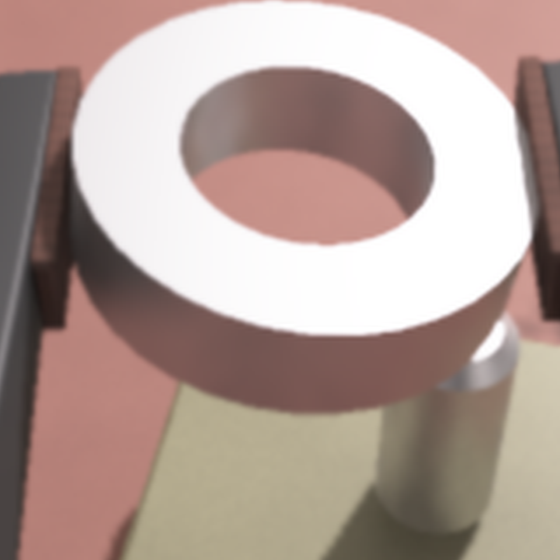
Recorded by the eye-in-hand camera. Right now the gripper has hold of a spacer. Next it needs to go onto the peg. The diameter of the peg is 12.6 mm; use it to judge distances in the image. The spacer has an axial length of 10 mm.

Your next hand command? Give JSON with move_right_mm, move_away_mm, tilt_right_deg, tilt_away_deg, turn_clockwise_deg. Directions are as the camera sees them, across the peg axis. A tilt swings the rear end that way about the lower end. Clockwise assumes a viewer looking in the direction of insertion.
{"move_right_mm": 15.3, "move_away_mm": 9.3, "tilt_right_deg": -6, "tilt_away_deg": 0, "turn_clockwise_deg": 0}
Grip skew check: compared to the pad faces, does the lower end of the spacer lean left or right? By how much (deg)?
left, 8 degrees
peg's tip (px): [457, 326]
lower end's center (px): [292, 236]
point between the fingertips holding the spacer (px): [298, 93]
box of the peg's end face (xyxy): [412, 292, 502, 360]
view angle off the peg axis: 41 degrees
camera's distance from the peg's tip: 15.4 cm
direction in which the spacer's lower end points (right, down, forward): [-0.12, 0.70, 0.71]
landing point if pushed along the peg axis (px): [287, 385]
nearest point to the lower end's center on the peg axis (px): [479, 177]
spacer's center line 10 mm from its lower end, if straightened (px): [296, 149]
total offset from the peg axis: 18 mm
